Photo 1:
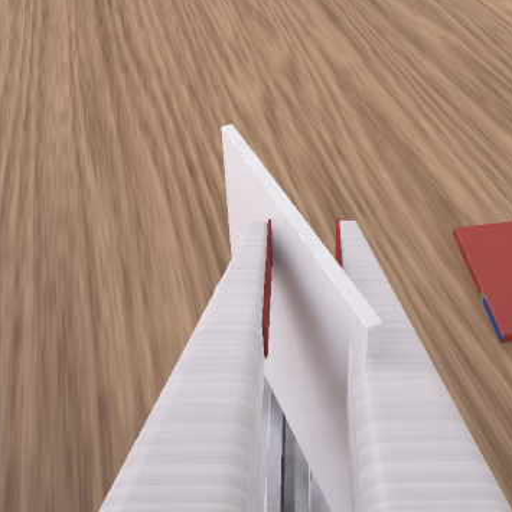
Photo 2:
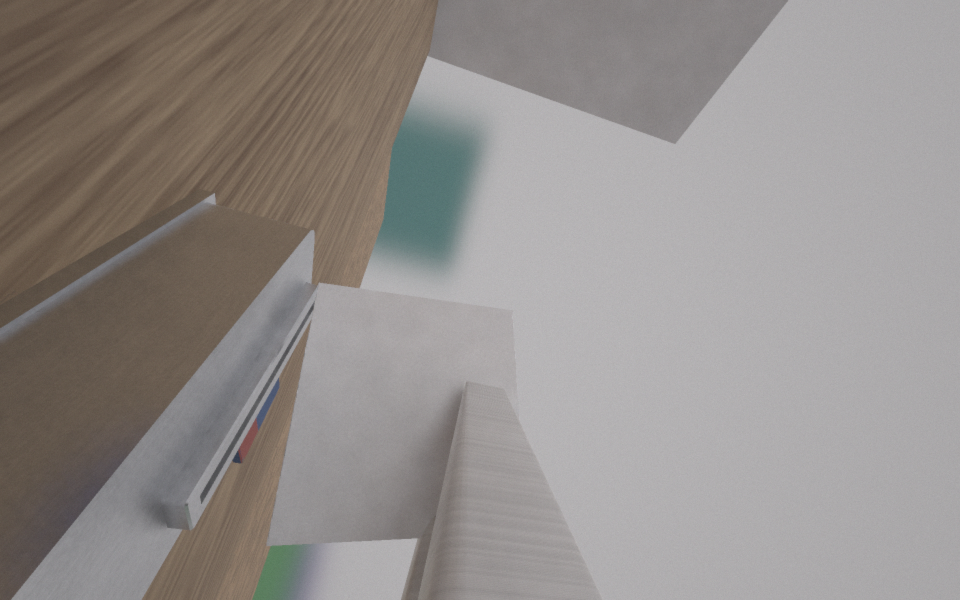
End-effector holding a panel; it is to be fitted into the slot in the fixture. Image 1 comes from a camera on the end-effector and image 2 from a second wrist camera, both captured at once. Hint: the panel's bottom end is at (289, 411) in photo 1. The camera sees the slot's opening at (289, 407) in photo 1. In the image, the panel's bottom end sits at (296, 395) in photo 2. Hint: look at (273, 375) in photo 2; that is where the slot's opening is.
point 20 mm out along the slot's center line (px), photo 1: (287, 365)
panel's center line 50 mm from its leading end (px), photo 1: (285, 252)
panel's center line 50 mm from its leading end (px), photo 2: (477, 405)
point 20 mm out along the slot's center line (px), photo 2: (349, 390)
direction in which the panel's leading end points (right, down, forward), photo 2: [-0.94, -0.14, -0.31]
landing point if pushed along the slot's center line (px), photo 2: (265, 389)
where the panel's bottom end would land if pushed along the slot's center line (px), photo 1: (289, 427)
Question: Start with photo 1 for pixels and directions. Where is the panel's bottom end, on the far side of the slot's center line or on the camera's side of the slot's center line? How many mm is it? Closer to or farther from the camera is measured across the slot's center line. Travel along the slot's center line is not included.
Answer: camera's side, 4.8 mm
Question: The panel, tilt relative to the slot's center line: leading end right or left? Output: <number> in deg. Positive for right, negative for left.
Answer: -0.4
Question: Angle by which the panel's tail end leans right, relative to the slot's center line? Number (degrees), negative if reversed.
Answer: 0.4
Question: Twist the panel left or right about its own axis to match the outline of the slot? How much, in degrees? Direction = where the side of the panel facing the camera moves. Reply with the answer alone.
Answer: left, 26.1°
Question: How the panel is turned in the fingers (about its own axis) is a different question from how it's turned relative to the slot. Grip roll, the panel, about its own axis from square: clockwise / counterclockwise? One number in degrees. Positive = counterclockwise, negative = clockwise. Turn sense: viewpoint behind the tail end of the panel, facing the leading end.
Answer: 26.1
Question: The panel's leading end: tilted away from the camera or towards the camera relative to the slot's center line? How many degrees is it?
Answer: towards, 9.2°
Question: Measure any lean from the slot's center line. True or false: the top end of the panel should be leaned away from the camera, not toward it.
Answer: False
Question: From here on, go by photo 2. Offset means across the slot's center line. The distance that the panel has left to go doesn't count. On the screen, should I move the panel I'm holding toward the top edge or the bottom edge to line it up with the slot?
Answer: top
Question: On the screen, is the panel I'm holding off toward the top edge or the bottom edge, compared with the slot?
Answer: bottom
